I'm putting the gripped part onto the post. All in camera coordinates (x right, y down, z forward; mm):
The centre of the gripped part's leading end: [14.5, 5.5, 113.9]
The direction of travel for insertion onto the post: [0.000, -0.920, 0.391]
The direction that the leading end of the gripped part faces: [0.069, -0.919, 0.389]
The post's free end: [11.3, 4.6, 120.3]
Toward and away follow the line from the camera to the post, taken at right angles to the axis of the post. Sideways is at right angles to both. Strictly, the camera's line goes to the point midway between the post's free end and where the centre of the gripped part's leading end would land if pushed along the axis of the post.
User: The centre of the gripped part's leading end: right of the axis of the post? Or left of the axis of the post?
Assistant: Right

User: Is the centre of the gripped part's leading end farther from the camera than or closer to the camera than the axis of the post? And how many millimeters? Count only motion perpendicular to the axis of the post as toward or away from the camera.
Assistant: Closer, 5.1 mm

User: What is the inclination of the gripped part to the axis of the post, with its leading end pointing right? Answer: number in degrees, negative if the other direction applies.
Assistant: 4
